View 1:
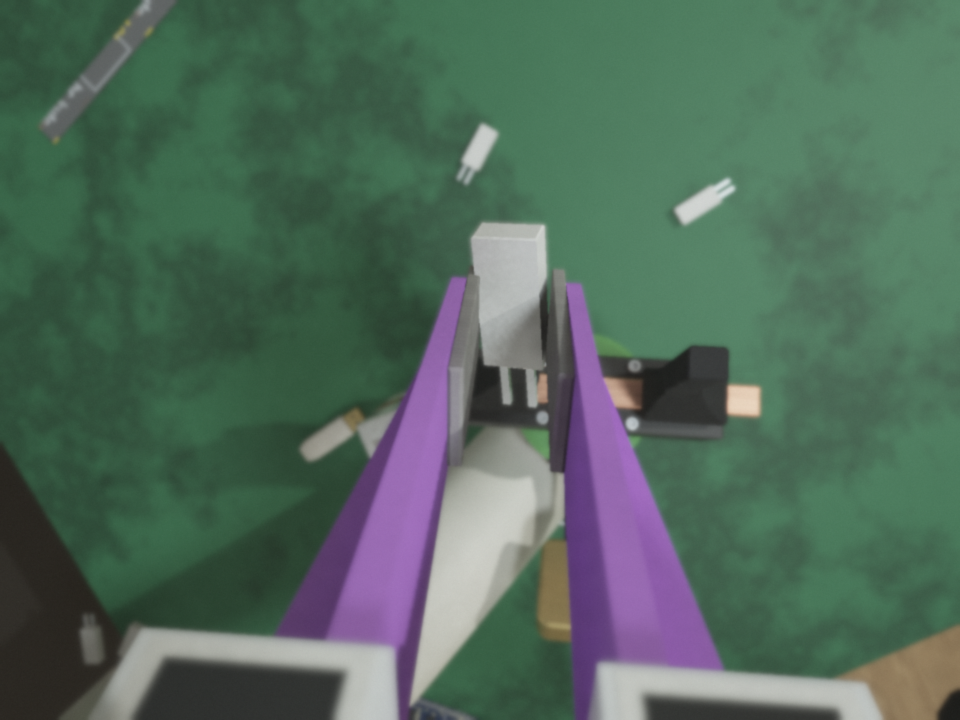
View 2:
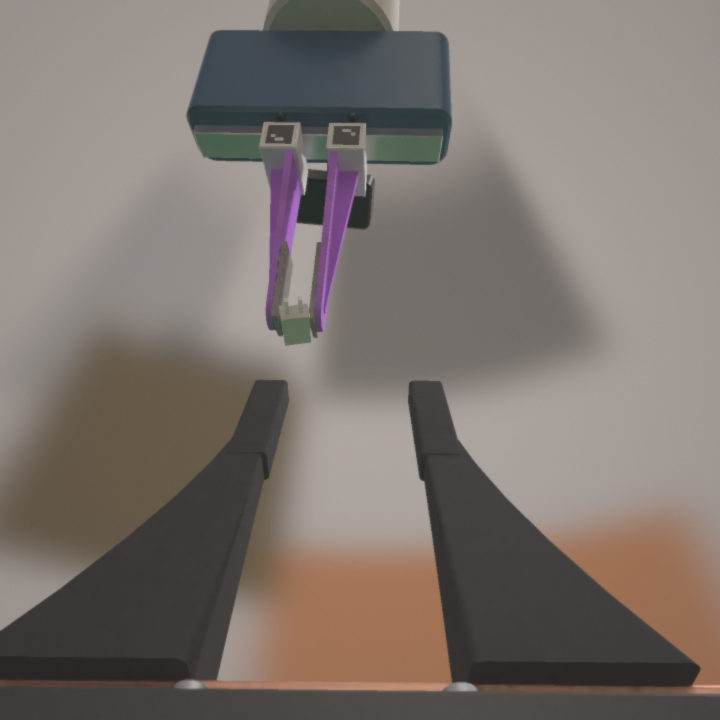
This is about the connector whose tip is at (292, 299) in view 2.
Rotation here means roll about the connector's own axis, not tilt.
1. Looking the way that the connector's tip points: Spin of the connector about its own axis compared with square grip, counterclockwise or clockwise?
clockwise
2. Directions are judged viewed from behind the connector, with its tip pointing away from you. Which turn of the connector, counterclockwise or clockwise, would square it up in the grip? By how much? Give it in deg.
counterclockwise, 13°
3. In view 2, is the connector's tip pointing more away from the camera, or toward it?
toward
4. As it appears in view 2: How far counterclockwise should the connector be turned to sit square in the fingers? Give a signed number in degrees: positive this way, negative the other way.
-13
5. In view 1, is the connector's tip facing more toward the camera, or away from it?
away
